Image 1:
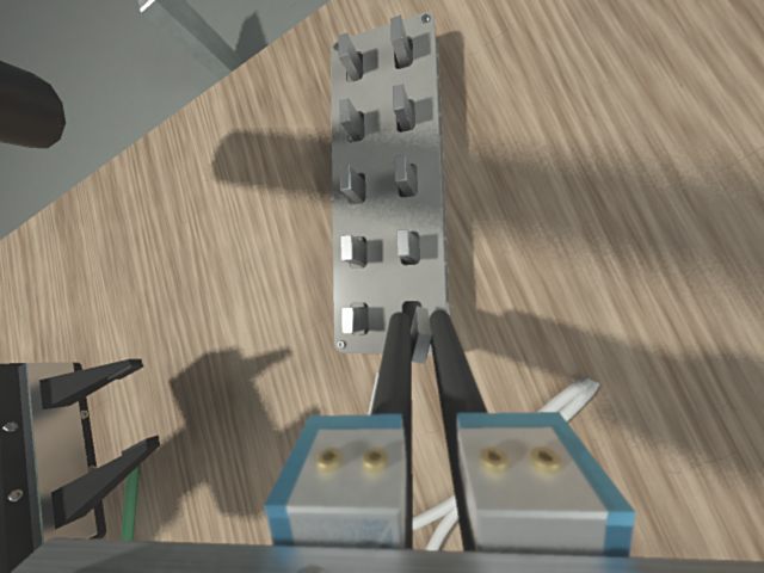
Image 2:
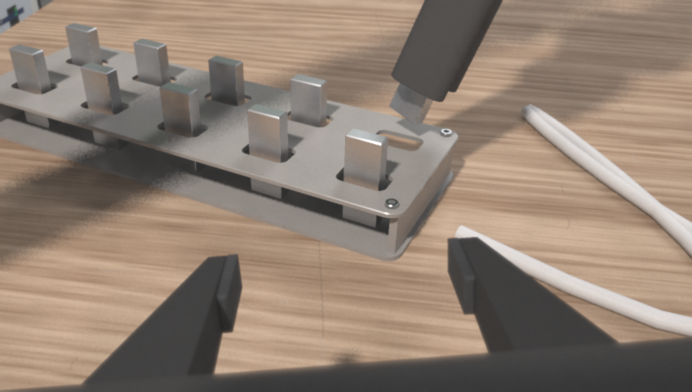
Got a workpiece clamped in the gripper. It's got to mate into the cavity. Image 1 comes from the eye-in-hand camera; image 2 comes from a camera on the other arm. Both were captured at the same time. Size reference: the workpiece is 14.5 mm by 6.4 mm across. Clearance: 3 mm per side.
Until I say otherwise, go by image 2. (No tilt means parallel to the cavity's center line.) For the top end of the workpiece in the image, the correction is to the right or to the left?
left
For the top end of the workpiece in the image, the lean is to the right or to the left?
right
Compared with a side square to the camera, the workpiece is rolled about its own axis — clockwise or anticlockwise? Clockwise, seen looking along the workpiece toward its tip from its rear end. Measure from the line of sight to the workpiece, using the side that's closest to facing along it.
clockwise
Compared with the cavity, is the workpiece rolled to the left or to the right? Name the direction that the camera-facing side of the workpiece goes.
left
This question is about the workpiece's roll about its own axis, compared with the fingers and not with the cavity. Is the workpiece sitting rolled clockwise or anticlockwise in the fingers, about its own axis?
clockwise
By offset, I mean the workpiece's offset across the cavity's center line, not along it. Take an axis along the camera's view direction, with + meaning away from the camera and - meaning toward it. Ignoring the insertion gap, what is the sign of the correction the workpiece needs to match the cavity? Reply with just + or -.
-
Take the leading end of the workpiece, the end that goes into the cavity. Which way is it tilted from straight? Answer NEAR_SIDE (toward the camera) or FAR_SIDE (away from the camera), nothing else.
NEAR_SIDE
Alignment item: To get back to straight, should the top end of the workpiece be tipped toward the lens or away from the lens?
The top end should be tipped 6° toward the lens.
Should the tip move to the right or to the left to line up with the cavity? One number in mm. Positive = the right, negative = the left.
-2
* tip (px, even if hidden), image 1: [419, 319]
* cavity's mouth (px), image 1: [411, 318]
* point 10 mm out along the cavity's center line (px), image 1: [408, 319]
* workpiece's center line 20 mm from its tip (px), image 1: [420, 333]
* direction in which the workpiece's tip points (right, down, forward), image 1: [0.09, -0.21, 0.97]
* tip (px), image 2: [405, 115]
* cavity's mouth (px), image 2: [397, 140]
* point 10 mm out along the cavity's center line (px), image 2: [399, 118]
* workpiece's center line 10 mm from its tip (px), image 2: [415, 94]
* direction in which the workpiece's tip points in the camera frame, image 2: [-0.37, 0.80, 0.46]
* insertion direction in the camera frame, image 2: [-0.03, 0.83, 0.55]
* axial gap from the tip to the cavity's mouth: 9 mm
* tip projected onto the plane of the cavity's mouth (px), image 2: [403, 134]
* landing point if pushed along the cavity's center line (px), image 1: [422, 318]
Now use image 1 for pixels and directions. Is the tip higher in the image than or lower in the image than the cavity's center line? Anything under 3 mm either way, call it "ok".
ok
